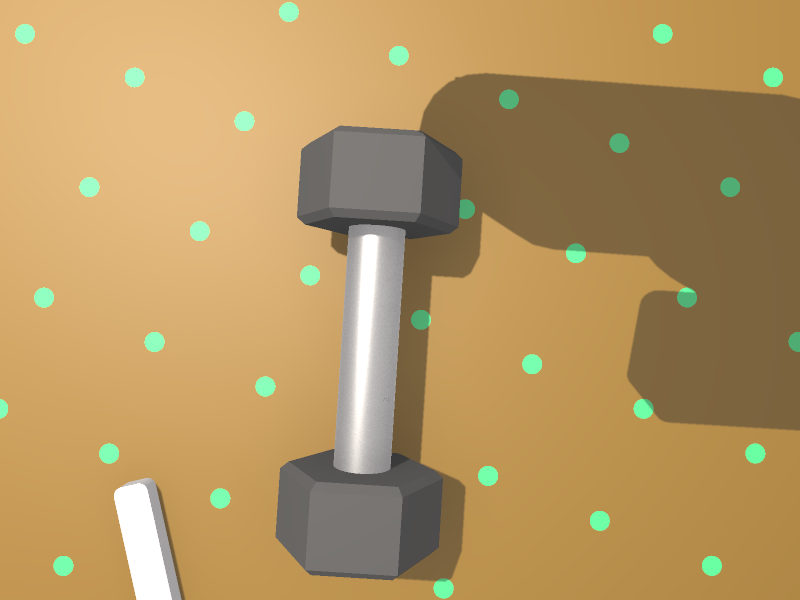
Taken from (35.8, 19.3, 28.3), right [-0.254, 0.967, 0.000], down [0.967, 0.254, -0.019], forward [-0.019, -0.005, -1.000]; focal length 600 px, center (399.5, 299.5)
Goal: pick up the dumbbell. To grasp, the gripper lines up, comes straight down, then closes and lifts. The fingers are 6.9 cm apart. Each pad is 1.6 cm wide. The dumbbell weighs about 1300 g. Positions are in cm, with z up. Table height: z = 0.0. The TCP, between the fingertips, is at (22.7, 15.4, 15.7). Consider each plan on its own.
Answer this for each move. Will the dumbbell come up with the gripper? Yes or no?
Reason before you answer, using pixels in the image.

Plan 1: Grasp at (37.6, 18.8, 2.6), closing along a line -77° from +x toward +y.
Open fingertips: (296, 345) and (457, 350)
Their height above the table: 2.6 cm
Way in: clear.
The fingers overlap it by 1.5 cm from their tips.
Width at the pads: 2.4 cm
Once gripped, the pads press on it head-on.
Weight: about 1300 g
Center of mass: (369, 347), 0.1 cm horizontally from the middle of where it's gripped
The pads can hold that.
Answer: Yes

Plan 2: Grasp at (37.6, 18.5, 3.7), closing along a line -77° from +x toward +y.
Open fingertips: (285, 346) and (454, 351)
Their height above the table: 3.7 cm
Way in: clear.
The fingers overlap it by 0.4 cm from their tips.
They meet a corner or a slope.
That's too steep for friction to hold.
Answer: No

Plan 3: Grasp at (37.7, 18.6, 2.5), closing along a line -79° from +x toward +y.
Open fingertips: (292, 344) and (452, 353)
Their height above the table: 2.5 cm
Way in: clear.
The fingers overlap it by 1.7 cm from their tips.
Width at the pads: 2.3 cm
Once gripped, the pads press on it head-on.
Weight: about 1300 g
Center of mass: (369, 347), 0.1 cm horizontally from the middle of where it's gripped
The pads can hold that.
Answer: Yes

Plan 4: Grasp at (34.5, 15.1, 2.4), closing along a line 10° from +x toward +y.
Open fingertips: (305, 335) and (319, 177)
Their height above the table: 2.4 cm
Way in: a finger hits the dumbbell at (329, 153).
Answer: No

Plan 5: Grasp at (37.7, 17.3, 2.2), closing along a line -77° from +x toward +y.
Open fingertips: (264, 338) and (423, 343)
Their height above the table: 2.2 cm
Way in: clear.
The fingers overlap it by 1.9 cm from their tips.
Width at the pads: 2.4 cm
Once gripped, the pads press on it head-on.
Weight: about 1300 g
Center of mass: (369, 347), 0.2 cm horizontally from the middle of where it's gripped
The pads can hold that.
Answer: Yes
